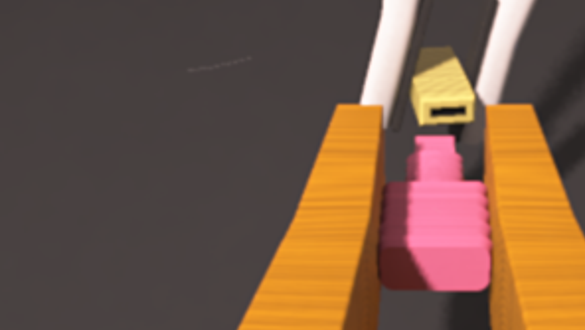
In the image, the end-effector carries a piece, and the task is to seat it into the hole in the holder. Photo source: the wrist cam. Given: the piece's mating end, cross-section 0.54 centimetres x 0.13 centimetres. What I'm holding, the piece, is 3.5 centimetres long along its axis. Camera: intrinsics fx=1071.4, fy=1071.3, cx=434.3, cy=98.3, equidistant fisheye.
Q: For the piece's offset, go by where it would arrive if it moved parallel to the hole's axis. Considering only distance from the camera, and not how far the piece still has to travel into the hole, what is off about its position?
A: It is too close to the camera
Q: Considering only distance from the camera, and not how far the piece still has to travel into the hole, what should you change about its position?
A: Move it farther from the camera
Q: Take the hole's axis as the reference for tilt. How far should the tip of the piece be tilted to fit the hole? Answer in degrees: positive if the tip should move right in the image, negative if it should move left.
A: -8°
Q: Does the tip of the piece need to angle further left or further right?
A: Further left
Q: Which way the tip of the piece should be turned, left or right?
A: It should be turned to the left.
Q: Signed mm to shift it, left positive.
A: -3.3 mm
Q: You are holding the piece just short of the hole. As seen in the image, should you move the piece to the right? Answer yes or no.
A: Yes
